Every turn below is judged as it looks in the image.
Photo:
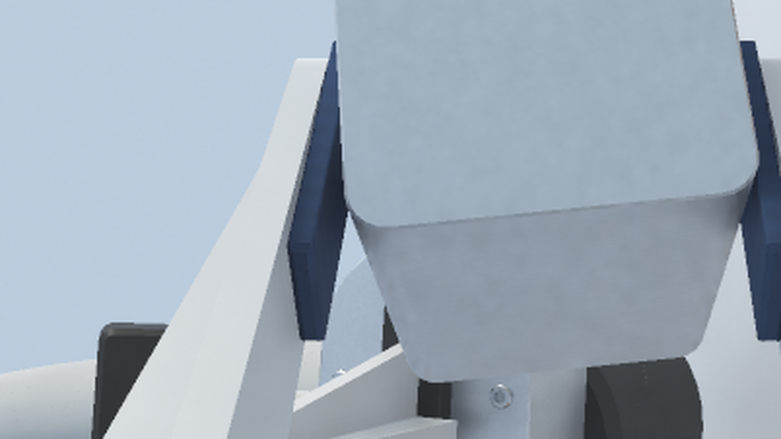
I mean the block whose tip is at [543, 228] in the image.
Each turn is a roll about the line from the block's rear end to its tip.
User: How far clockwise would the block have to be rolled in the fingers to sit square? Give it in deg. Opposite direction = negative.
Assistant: +6.1
